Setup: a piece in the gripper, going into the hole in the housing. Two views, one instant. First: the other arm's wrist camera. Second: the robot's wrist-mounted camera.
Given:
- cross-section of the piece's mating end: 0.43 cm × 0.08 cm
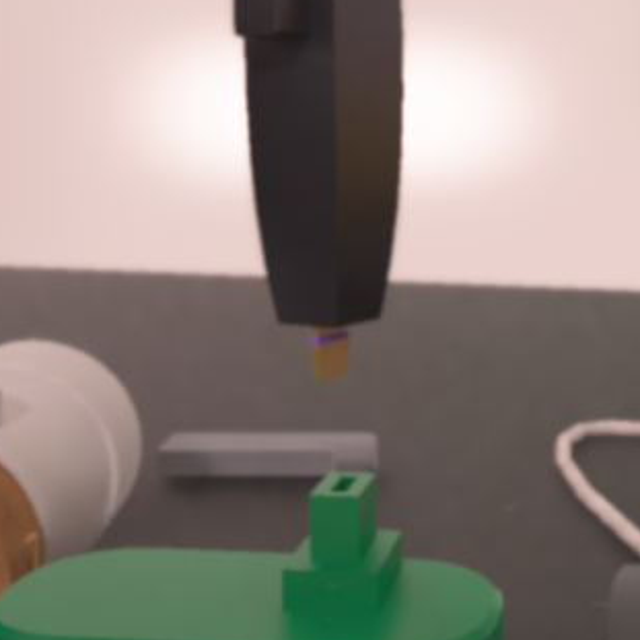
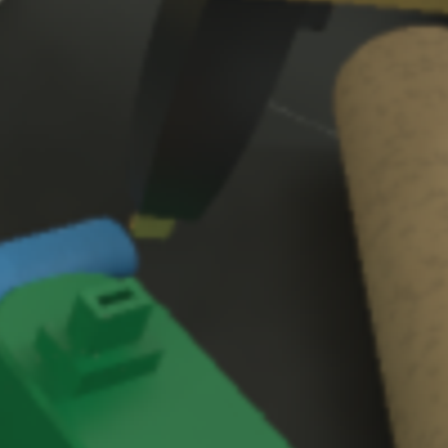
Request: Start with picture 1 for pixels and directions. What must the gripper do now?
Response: Roll the piece 23.6 degrees counterclockwise, as seen from its back end. Shift the piece 1.1 mm right. Then guide it straight in.
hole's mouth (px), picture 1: (343,483)
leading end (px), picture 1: (330,377)
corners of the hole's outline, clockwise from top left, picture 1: (342,476), (357,476), (345,491), (329,490)
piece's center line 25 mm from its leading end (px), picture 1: (325,89)
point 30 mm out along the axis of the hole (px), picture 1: (340,143)
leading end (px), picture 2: (148,235)
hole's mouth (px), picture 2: (116,296)
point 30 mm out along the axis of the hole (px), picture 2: (193,76)
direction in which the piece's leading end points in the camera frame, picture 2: [-0.20, 0.83, 0.52]
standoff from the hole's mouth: 9.6 mm
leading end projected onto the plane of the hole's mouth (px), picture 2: (124,301)
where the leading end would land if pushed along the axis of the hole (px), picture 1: (331,484)

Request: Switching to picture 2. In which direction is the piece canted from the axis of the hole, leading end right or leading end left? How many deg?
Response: left, 0.3 degrees
